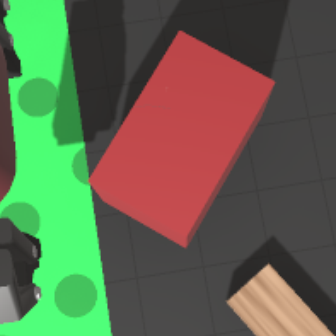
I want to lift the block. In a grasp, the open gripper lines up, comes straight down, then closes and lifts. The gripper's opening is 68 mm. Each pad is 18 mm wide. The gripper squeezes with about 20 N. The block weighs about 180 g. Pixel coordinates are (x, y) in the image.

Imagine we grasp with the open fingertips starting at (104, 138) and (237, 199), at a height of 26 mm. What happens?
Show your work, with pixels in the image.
Way in: clear.
The fingers overlap it by 28 mm from their tips.
Width at the pads: 48 mm
Once gripped, the pads press on it about 5° from head-on.
Weight: about 180 g
Center of mass: (183, 145), 12 mm horizontally from the middle of where it's gripped
The pads can hold that.
Answer: It's held firmly, and lifts cleanly.
